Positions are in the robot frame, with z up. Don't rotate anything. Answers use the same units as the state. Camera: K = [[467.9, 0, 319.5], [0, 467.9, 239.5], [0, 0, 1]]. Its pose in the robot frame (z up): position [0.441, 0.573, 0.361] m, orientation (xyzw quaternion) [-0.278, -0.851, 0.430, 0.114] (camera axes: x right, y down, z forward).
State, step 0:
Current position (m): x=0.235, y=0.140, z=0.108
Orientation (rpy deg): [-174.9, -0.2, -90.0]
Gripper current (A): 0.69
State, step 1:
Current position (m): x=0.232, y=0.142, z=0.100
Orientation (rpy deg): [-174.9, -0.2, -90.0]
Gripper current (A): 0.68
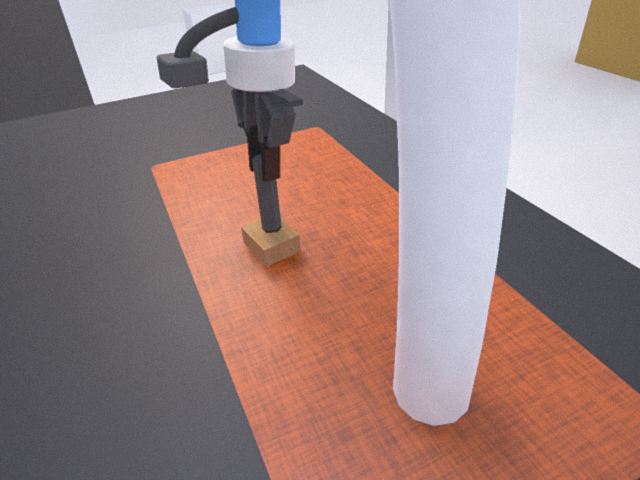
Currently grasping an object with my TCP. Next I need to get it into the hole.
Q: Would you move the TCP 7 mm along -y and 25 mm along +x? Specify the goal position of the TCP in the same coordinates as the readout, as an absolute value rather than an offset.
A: x=0.257, y=0.135, z=0.100
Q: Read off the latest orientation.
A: [-174.9, -0.2, -90.0]
